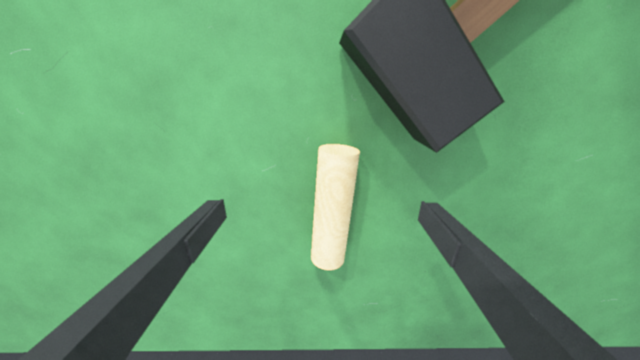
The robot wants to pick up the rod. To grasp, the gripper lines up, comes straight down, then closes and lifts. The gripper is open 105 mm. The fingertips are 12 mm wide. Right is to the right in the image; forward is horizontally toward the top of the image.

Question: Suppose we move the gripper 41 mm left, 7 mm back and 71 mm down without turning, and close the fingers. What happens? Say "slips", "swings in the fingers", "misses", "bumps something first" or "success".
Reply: bumps something first

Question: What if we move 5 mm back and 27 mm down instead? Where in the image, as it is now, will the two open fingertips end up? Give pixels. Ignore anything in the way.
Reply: (243, 194) and (401, 196)

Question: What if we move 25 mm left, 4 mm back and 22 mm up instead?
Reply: (153, 238) and (380, 242)

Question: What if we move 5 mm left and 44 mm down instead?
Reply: (243, 177) and (388, 179)

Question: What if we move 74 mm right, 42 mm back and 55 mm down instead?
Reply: (347, 218) and (473, 220)
